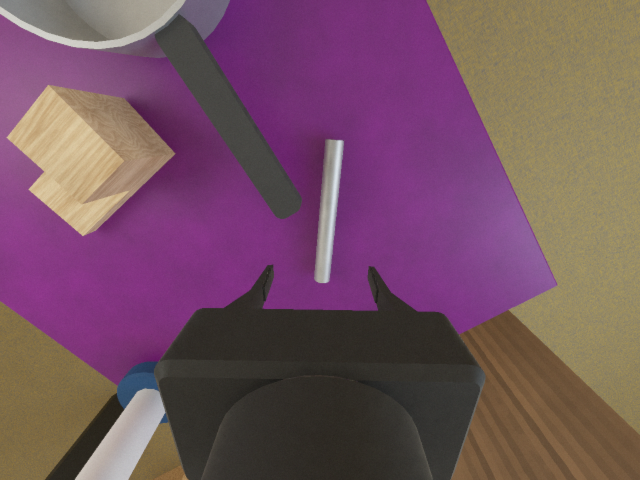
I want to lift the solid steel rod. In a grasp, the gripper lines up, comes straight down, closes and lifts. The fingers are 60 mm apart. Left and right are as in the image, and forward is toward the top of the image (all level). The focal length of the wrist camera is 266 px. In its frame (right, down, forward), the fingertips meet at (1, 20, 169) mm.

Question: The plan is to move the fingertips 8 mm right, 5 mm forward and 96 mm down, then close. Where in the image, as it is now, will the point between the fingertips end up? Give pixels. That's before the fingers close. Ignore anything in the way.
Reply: (329, 218)

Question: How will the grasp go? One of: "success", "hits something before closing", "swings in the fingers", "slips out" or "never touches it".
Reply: success
